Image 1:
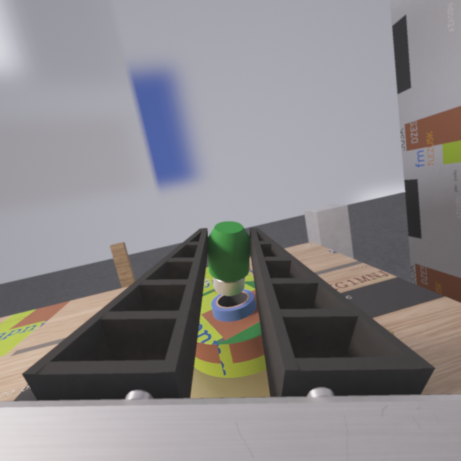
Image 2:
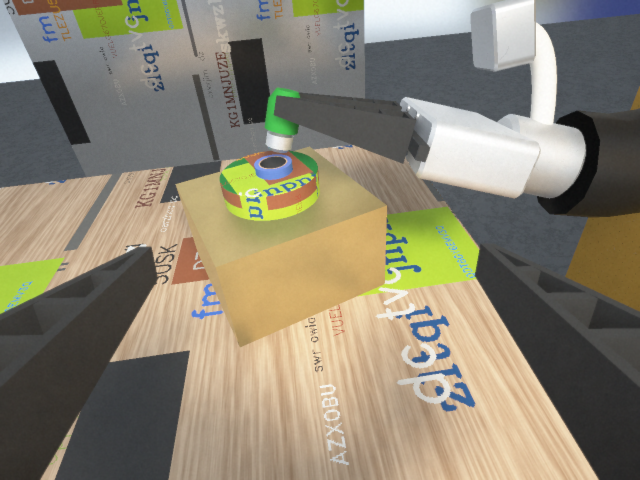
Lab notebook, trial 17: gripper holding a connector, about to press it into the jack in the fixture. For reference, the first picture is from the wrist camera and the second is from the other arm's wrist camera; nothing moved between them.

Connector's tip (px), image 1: [229, 288]
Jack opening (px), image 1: [232, 299]
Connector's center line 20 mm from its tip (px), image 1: [229, 259]
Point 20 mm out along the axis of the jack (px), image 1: [226, 268]
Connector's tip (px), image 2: [278, 150]
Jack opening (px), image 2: [272, 162]
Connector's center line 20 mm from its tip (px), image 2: [282, 121]
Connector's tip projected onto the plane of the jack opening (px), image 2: [279, 162]
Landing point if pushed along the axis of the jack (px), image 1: [232, 303]
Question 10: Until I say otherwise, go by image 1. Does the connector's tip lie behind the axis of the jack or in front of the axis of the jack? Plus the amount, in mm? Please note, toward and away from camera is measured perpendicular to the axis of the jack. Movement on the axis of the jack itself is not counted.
4.9 mm in front
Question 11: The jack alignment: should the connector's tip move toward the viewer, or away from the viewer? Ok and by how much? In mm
4.9 mm away
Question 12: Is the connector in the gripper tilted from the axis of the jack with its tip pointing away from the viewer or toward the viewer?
Away
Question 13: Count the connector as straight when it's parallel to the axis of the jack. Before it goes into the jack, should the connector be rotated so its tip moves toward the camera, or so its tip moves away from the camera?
It should be rotated so its tip moves toward the camera.
